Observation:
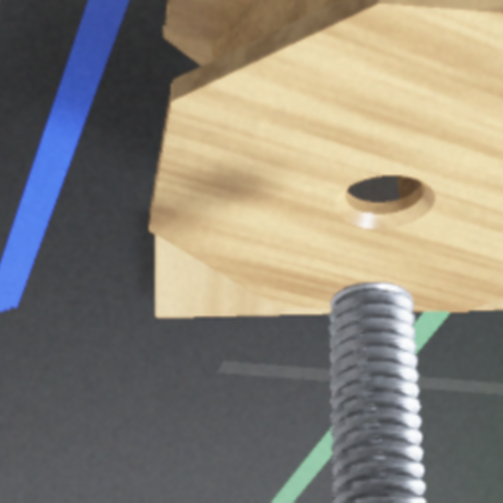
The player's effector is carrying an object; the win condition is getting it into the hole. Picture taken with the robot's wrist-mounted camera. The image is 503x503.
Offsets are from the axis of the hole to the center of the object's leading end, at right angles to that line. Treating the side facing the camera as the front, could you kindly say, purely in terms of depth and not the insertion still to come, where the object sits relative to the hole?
In front of it
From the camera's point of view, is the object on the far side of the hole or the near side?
The near side
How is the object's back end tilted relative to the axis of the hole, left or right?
Left
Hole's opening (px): [385, 202]
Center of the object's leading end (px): [371, 299]
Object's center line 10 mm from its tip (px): [376, 453]
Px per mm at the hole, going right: 11.8
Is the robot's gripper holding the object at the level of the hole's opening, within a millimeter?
No
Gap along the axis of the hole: 13.1 mm
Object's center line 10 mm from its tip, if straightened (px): [382, 453]
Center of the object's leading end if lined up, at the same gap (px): [399, 360]
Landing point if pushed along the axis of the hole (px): [359, 136]
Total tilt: 2°
